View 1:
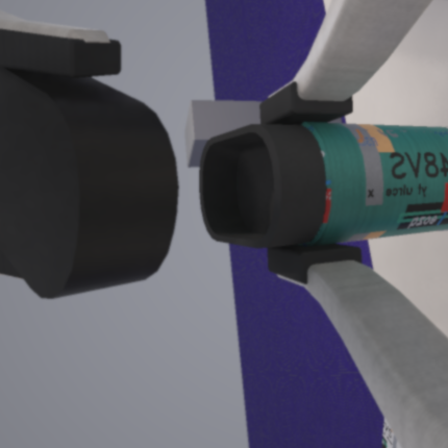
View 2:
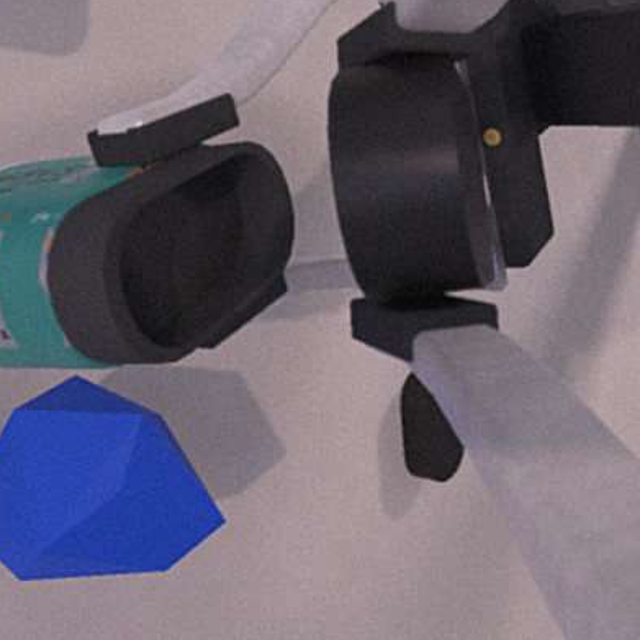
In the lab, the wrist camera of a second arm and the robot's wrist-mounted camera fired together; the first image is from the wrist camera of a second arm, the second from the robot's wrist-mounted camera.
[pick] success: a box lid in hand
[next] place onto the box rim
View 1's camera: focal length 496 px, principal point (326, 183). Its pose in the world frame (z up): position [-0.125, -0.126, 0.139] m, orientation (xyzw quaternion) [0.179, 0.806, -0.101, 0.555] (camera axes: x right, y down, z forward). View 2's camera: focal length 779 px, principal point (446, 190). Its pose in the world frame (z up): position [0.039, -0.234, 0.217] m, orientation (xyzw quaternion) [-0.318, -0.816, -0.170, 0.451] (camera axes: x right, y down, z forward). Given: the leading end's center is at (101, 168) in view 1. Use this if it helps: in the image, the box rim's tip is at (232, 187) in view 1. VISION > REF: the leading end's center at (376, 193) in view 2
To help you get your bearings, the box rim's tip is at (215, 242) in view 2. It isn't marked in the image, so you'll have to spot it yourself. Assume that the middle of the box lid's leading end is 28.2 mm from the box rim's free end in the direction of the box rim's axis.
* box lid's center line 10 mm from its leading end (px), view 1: (45, 169)
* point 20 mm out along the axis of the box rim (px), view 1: (142, 191)
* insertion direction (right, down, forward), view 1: [0.84, -0.04, 0.54]
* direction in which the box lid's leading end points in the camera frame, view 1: [0.66, -0.04, 0.75]
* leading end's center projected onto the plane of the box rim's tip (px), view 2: (224, 205)
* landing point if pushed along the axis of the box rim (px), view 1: (239, 166)
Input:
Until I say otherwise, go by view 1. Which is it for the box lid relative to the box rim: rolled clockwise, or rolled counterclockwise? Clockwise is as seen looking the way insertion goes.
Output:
clockwise
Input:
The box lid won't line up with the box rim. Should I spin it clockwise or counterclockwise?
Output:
Spin it 22° counterclockwise.
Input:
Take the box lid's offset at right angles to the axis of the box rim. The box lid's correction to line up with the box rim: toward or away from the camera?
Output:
Away
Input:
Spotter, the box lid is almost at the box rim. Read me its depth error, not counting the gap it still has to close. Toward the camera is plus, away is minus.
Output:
+4.6 mm
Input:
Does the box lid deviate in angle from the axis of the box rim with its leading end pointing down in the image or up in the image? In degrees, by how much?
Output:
1 deg up
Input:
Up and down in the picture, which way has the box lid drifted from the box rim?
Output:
Up
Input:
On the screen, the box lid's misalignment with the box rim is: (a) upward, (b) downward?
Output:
(a) upward
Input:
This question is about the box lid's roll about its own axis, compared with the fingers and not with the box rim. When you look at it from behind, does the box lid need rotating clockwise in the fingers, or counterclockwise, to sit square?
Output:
counterclockwise
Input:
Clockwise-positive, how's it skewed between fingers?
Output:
+4°
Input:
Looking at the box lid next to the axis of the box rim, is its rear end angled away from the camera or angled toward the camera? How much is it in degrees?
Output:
16 deg toward
